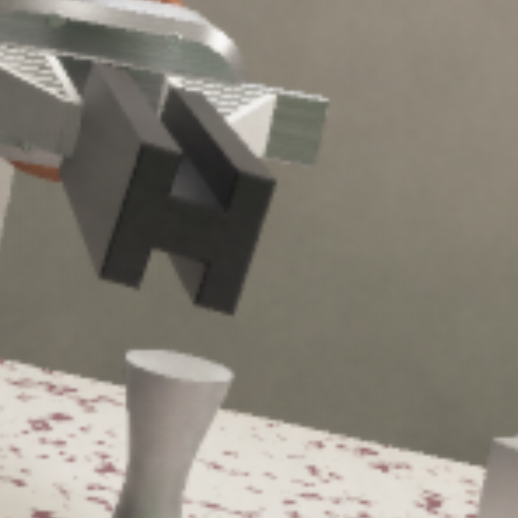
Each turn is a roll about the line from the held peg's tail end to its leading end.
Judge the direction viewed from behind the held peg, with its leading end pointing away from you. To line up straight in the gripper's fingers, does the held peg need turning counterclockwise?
No
